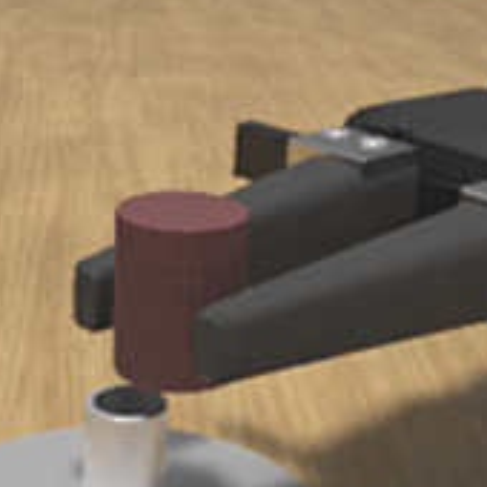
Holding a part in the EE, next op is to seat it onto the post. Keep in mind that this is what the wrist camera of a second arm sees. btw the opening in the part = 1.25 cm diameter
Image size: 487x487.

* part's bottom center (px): [177, 366]
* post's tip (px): [126, 401]
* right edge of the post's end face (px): [168, 402]
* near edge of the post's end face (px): [125, 419]
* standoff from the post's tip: 4.7 mm
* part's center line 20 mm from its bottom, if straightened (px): [184, 232]
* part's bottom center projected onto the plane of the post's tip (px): [175, 396]
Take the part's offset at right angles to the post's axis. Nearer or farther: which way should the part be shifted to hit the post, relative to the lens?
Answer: Nearer
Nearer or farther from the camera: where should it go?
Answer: nearer
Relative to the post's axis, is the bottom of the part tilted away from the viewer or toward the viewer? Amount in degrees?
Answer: away, 1°
